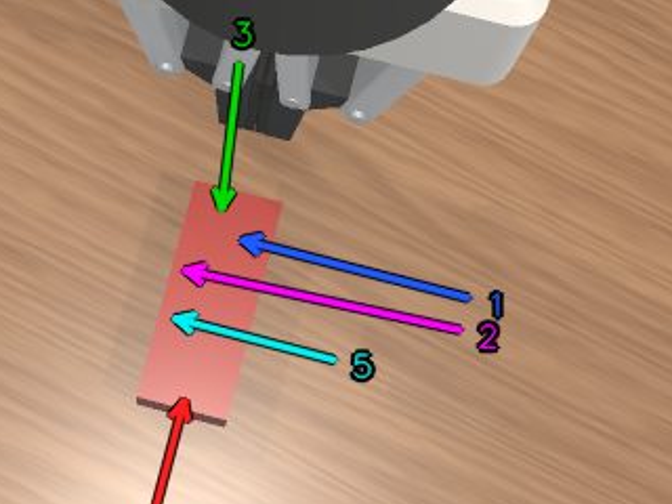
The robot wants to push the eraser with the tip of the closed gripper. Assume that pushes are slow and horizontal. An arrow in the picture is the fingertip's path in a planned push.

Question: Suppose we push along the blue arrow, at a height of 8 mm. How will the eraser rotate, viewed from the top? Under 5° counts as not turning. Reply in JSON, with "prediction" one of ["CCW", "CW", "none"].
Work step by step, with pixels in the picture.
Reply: The push goes from [467, 297] to [242, 240].
In the picture, it goes mostly left.
The center of mass is at [210, 303].
The push's line passes above the center of mass.
Pushing left, above the center of mass, turns it counterclockwise.
Answer: {"prediction": "CCW"}
